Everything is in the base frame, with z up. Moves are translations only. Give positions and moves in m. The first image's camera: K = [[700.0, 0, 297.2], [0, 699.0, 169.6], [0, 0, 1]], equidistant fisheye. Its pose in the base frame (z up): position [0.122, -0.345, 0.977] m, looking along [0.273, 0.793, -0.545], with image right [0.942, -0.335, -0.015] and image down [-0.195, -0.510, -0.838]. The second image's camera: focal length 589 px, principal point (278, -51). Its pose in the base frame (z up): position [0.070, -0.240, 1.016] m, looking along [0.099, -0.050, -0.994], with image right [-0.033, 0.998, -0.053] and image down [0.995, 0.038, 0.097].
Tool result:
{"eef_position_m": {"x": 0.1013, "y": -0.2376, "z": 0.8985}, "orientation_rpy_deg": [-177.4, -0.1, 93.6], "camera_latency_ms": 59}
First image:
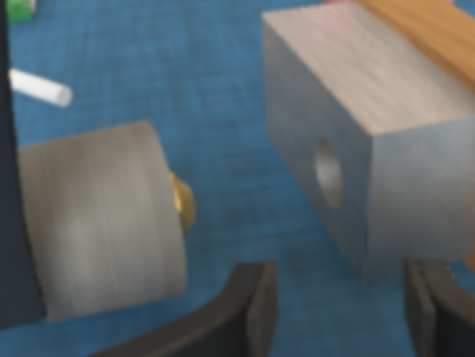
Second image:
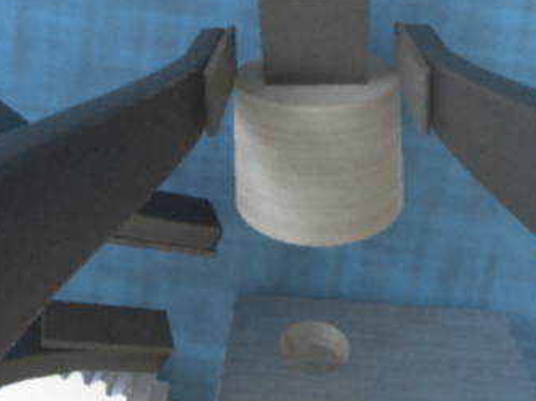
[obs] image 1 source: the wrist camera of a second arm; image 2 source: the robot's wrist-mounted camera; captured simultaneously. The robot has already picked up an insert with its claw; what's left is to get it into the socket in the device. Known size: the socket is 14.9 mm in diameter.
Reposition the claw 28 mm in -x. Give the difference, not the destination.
{"x": -0.0280, "y": 0.0000, "z": 0.0000}
